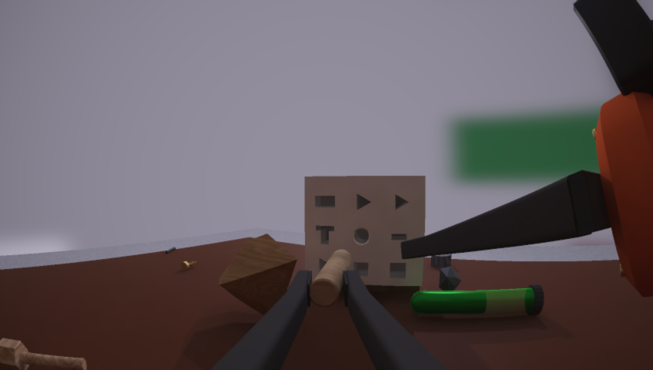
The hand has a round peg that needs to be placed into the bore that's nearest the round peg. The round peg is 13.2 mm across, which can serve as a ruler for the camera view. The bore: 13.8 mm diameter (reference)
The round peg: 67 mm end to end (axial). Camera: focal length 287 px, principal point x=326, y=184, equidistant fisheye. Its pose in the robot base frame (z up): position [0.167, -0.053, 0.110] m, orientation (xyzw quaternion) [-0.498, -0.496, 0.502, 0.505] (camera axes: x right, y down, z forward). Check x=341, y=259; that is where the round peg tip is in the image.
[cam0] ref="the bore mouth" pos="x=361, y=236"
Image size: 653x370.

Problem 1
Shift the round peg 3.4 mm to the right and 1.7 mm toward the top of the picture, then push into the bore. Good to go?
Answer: Not yet. Swing the round peg's tail end 4° to the left, pivoting on its tip. Then make that move, and push it straight in.
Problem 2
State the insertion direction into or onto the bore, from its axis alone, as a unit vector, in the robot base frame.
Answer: [-0.97, 0.24, 0.00]
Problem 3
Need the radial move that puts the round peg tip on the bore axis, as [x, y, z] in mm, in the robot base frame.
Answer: [0.8, 3.3, 1.7]
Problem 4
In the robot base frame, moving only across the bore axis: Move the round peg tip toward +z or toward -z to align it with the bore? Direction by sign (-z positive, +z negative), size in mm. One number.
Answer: -1.7
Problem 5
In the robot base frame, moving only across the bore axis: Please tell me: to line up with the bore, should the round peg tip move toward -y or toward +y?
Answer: +y
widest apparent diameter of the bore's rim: 15 px
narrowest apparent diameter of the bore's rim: 15 px
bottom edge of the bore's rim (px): x=361, y=243
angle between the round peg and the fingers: 10°
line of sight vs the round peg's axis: 15°
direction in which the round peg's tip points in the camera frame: [0.17, 0.03, 0.99]
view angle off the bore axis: 11°
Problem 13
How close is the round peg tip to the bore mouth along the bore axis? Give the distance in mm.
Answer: Unclear when looking along the axis: probably 72 to 100 mm. A side view would settle it.
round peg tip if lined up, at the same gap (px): x=346, y=256
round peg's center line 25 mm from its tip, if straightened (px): x=333, y=269
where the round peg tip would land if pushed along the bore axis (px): x=357, y=238
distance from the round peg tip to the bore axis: 3.8 mm
